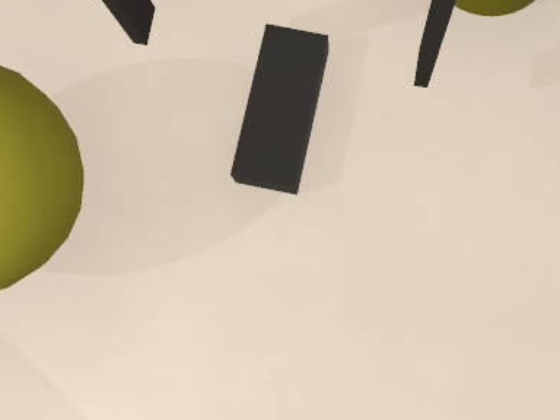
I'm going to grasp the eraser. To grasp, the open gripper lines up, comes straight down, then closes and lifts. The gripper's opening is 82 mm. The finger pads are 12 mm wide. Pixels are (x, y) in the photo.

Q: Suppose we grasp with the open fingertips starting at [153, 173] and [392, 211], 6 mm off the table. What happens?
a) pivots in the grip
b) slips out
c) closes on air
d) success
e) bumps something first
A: d
